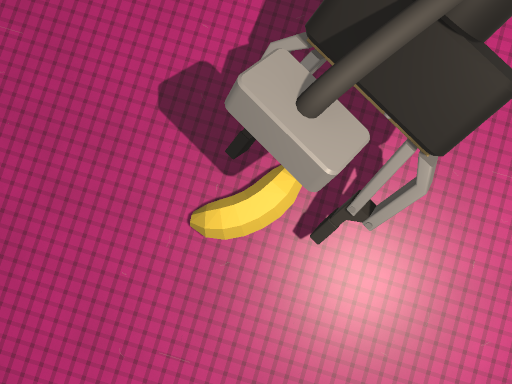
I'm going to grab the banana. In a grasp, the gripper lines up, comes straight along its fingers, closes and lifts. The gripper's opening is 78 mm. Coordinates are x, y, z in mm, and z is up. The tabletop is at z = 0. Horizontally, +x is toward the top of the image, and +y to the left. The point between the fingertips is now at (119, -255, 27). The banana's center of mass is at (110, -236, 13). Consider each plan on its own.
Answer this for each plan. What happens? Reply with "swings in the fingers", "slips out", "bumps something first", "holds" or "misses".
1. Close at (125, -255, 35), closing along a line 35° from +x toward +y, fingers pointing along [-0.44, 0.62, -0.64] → misses
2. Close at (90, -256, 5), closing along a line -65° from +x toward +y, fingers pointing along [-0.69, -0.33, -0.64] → bumps something first
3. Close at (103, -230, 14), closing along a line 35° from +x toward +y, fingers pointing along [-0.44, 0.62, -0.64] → holds
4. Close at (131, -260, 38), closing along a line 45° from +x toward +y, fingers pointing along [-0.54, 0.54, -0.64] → misses
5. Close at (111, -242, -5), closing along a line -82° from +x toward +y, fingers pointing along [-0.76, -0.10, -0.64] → bumps something first
